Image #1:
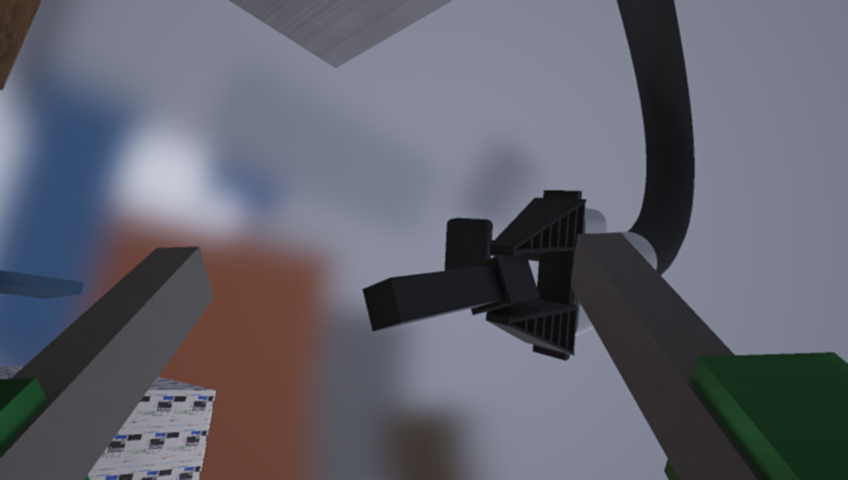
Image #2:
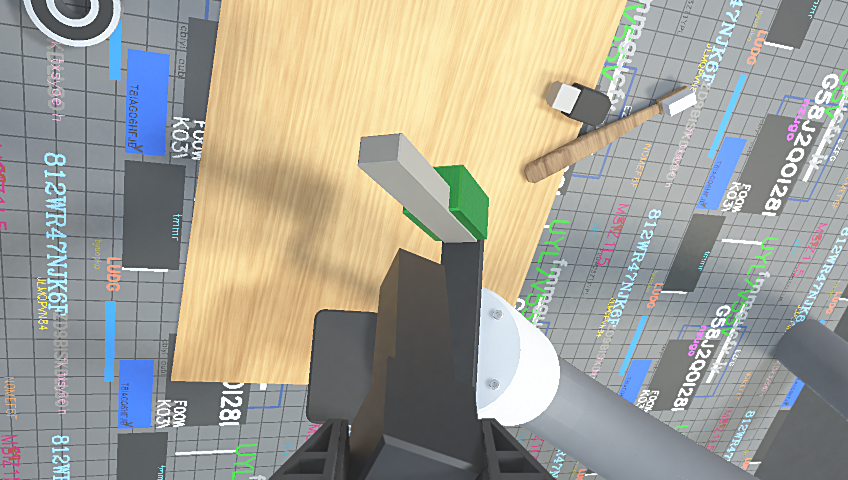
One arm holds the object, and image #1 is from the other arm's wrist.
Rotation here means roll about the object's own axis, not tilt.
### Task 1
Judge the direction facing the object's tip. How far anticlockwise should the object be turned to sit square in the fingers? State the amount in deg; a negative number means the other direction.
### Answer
-24

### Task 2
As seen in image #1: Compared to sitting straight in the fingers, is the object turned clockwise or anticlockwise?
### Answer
anticlockwise

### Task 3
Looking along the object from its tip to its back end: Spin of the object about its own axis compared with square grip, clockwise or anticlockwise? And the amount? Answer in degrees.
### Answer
24° anticlockwise

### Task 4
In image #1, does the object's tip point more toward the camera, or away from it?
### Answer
toward
